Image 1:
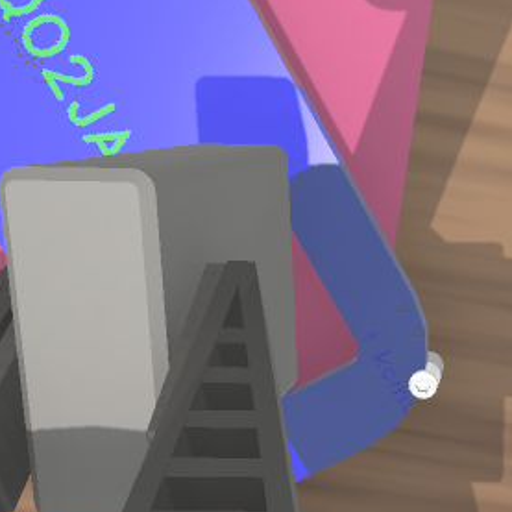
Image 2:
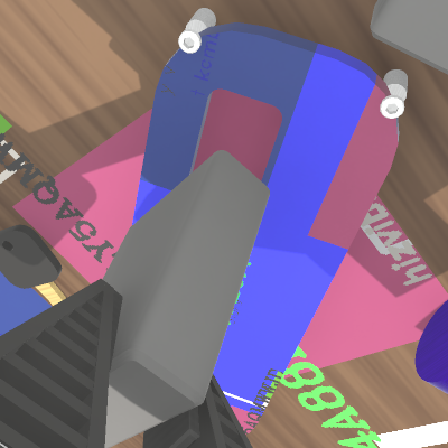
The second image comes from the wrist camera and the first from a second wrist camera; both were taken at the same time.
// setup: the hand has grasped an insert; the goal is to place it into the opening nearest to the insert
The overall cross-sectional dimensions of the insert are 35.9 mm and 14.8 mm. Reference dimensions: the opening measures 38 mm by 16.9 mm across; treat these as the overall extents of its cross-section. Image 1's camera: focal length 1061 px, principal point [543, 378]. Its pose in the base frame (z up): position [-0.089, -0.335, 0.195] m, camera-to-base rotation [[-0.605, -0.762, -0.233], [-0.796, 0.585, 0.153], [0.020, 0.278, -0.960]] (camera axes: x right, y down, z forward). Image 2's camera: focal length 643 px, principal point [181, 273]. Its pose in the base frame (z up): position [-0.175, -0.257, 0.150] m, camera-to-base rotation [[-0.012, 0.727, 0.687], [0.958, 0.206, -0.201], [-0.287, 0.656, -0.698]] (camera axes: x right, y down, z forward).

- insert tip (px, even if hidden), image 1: [244, 268]
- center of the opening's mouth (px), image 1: [261, 279]
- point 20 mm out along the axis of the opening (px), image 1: [228, 305]
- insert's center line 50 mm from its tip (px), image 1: [108, 344]
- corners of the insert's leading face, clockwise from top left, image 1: [194, 151], [281, 152], [291, 379], [209, 377]
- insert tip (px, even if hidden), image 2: [196, 210]
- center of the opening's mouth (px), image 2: [227, 167]
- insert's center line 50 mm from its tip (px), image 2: [118, 389]
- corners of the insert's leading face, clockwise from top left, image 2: [133, 228], [223, 150], [267, 188], [173, 260]
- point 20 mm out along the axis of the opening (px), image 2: [205, 218]
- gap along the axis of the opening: 14.3 mm
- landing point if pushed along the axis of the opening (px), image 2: [212, 175]
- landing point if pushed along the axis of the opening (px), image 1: [266, 252]
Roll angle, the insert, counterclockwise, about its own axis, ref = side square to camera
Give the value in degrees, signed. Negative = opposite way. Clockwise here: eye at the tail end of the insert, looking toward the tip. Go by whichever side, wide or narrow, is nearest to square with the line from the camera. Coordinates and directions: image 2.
-21
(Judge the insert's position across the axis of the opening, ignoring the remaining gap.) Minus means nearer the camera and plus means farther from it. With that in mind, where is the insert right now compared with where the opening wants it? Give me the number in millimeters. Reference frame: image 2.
+3.7 mm
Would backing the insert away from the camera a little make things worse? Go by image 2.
Yes
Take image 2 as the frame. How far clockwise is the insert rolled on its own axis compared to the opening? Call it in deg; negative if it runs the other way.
28
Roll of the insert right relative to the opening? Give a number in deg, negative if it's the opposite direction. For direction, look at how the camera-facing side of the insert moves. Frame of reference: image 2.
28
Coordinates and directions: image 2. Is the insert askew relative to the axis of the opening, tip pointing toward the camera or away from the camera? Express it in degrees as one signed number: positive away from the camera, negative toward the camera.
-2
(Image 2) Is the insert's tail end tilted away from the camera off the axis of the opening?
yes
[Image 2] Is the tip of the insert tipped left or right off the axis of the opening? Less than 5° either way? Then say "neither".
neither
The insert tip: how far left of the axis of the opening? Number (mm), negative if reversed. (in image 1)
-1.1
